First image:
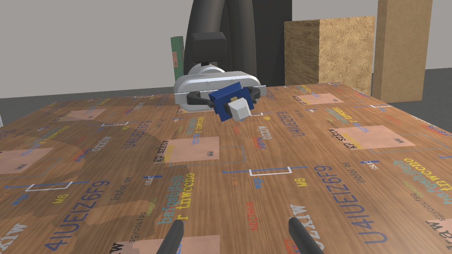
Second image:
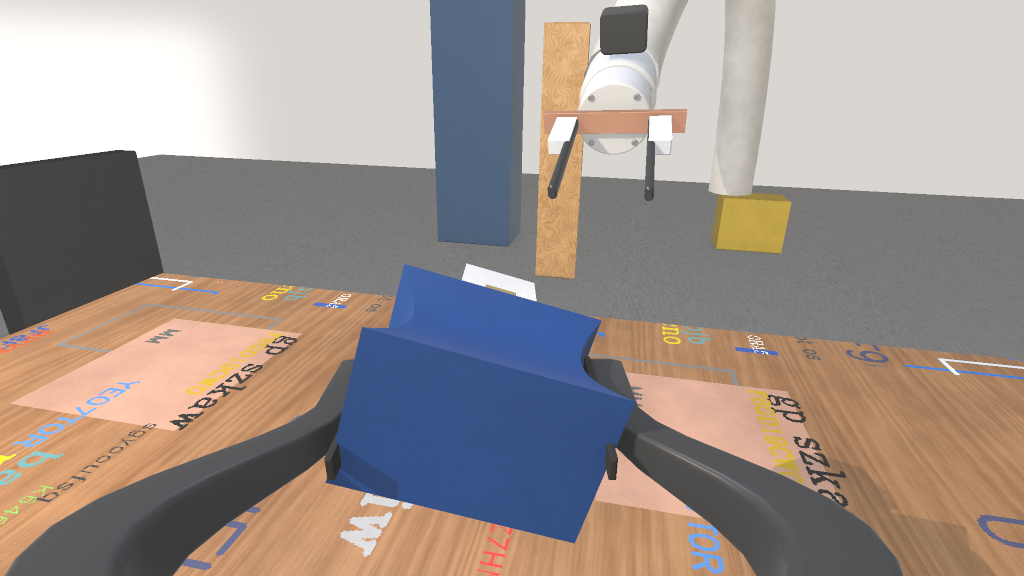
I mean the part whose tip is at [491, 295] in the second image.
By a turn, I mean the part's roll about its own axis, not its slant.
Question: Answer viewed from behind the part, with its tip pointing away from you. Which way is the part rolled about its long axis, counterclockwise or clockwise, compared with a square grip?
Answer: Clockwise

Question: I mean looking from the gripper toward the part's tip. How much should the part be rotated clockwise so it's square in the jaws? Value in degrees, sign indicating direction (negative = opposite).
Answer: -17
